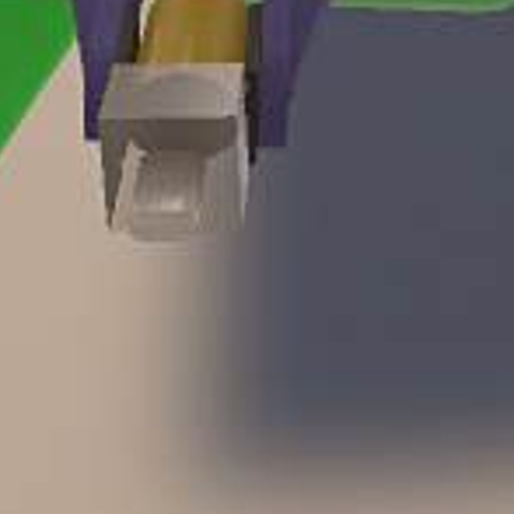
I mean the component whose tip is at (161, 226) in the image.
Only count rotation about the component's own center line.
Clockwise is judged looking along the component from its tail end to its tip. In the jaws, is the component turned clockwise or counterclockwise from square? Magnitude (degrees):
Clockwise, 5°
